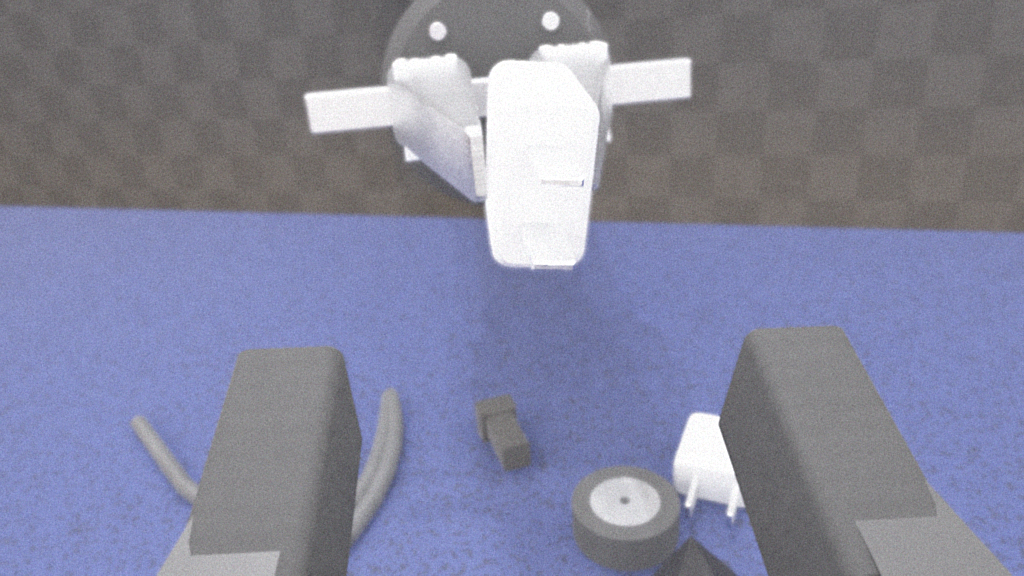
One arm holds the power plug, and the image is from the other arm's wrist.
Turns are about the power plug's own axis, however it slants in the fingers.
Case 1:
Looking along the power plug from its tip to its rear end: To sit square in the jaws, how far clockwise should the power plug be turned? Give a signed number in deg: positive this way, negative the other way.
-8

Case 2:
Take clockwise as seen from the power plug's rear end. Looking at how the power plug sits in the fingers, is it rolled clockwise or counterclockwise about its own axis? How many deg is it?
counterclockwise, 8 deg

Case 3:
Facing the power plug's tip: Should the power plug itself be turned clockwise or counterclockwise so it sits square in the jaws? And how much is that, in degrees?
counterclockwise, 8 deg
